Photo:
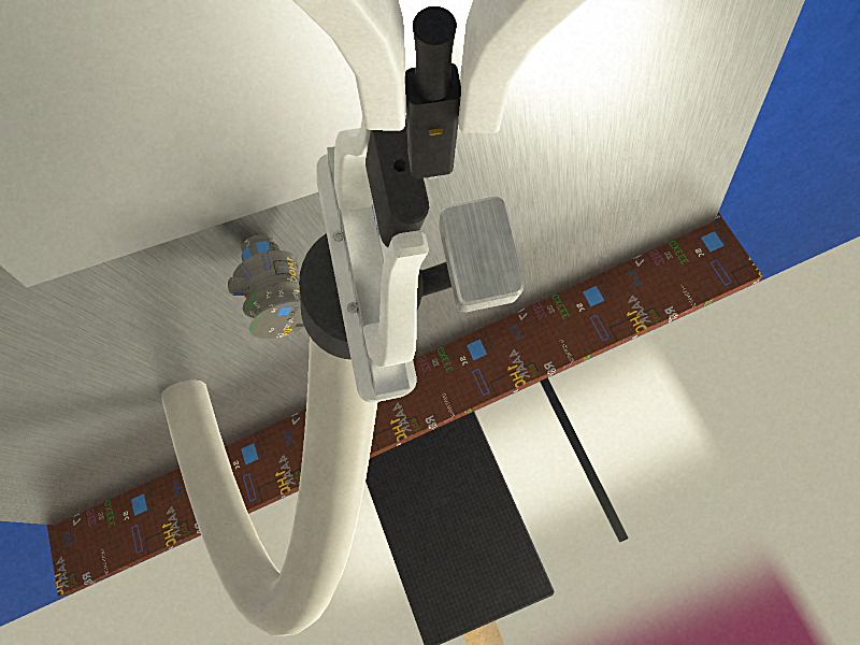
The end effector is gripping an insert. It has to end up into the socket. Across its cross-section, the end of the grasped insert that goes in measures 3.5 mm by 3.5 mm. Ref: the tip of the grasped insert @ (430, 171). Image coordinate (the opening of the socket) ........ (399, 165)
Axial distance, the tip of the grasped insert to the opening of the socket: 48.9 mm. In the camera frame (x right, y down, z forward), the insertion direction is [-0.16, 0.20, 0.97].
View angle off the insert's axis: 22°
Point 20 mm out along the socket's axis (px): (409, 132)
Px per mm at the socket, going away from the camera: 3.2
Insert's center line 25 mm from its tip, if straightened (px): (454, 113)
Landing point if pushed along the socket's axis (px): (400, 243)

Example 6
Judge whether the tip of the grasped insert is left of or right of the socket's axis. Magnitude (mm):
7.5 mm right

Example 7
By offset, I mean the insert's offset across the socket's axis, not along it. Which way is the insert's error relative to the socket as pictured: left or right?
Right

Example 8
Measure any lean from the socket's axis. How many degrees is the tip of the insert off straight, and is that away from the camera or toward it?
4°, away from the camera

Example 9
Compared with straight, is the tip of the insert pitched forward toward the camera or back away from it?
The tip is pitched back away from the camera.

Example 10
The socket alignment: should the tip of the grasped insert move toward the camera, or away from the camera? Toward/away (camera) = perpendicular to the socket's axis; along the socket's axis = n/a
Away

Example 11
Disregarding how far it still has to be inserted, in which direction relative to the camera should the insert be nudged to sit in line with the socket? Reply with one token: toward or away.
away

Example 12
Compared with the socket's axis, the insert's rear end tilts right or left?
Left

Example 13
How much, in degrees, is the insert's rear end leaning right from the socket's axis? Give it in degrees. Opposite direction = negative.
-8
